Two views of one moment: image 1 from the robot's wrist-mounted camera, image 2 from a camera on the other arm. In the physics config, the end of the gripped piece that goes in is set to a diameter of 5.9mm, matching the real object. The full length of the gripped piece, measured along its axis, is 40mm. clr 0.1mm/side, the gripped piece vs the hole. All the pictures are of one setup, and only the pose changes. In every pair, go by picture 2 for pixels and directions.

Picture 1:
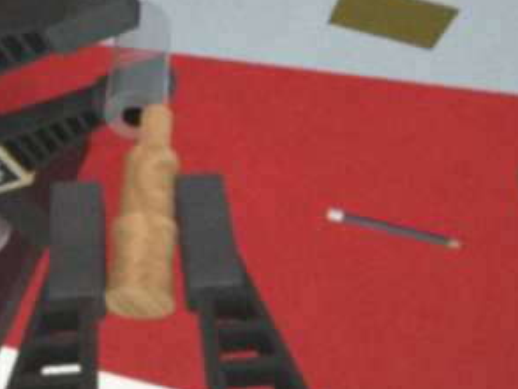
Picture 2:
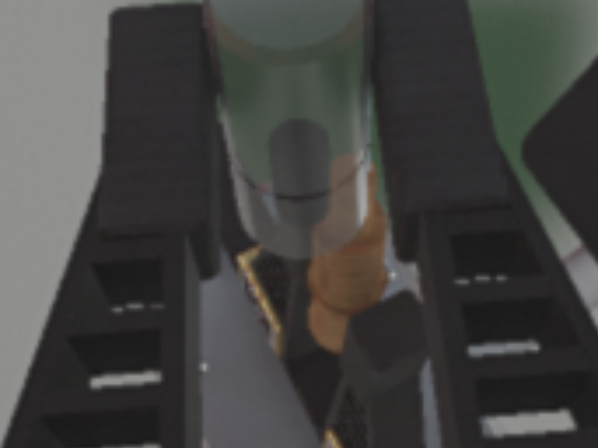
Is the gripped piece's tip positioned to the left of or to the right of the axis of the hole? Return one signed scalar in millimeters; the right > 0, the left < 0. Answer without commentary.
5.7
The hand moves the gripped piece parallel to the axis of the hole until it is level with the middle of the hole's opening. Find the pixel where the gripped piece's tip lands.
(352, 132)
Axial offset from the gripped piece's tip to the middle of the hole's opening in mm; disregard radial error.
9.0 mm

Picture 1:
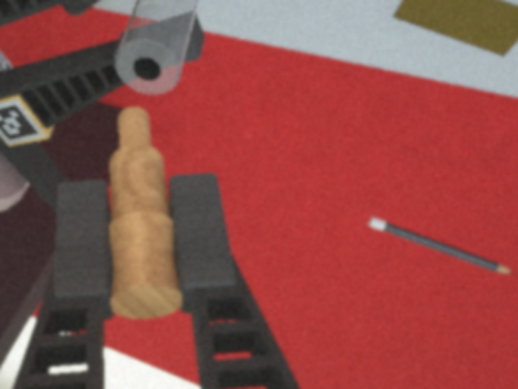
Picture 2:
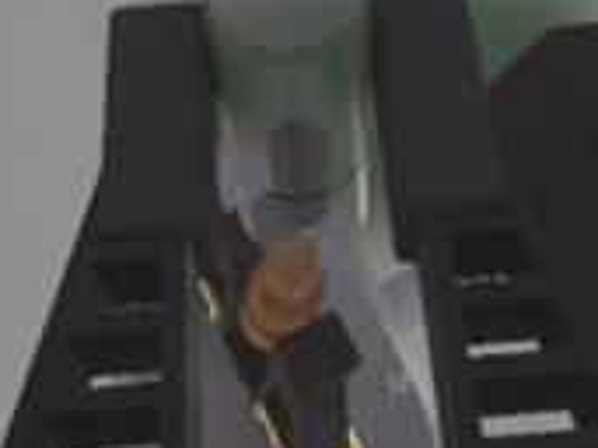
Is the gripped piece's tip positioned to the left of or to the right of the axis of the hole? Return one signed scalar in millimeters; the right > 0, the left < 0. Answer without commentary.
-1.3
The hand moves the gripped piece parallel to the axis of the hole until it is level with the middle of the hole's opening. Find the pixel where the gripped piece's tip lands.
(292, 208)
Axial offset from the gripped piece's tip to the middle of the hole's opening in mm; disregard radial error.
13.1 mm

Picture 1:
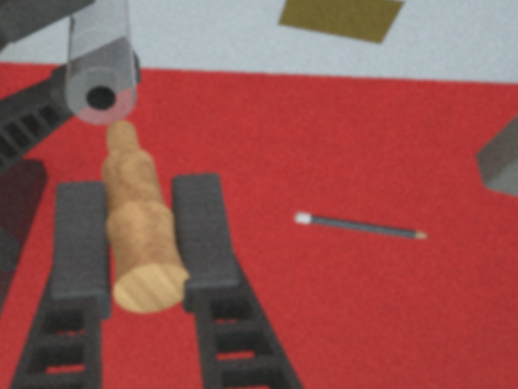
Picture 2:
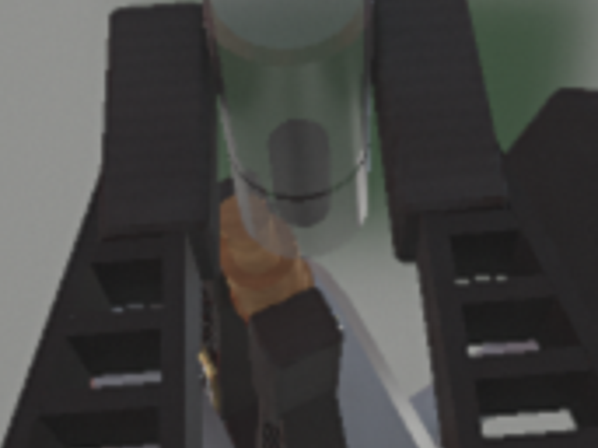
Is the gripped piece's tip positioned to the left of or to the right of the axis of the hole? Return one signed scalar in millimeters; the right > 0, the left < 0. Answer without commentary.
-6.8
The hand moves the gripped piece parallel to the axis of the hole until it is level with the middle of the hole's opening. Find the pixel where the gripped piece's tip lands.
(240, 202)
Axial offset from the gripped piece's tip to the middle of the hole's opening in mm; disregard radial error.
3.3 mm

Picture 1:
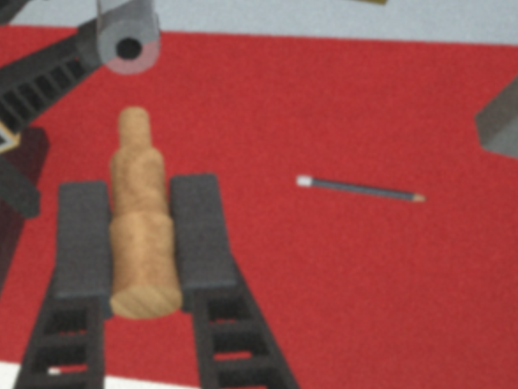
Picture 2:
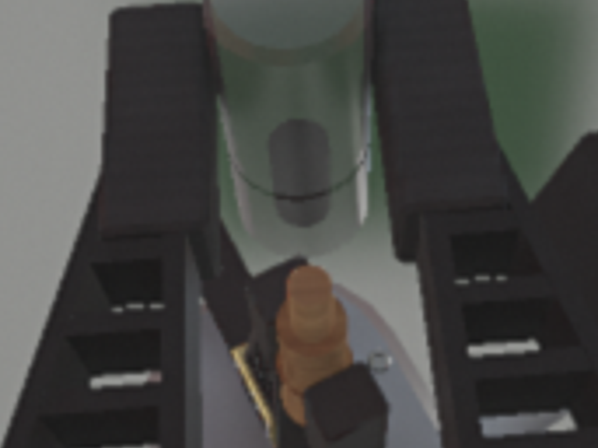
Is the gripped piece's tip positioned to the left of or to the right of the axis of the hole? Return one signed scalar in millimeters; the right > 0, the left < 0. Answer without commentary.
0.0
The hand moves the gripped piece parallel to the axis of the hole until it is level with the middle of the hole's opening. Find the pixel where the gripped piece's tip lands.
(303, 202)
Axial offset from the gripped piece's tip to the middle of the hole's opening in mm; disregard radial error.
21.4 mm

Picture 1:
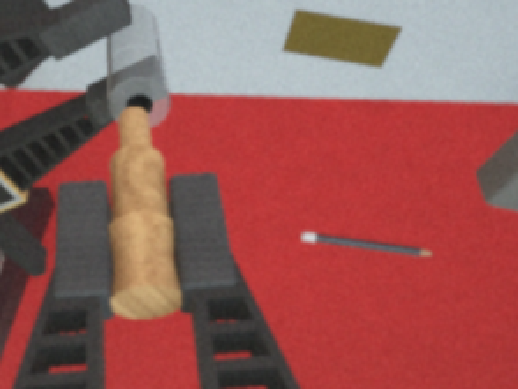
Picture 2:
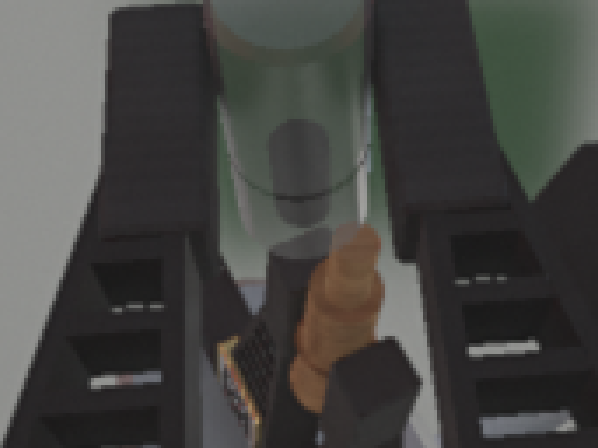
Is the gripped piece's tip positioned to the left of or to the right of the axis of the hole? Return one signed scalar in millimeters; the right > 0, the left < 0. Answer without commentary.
6.0
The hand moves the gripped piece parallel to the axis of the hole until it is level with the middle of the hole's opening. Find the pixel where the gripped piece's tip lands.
(357, 190)
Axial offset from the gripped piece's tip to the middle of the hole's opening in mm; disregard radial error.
12.2 mm
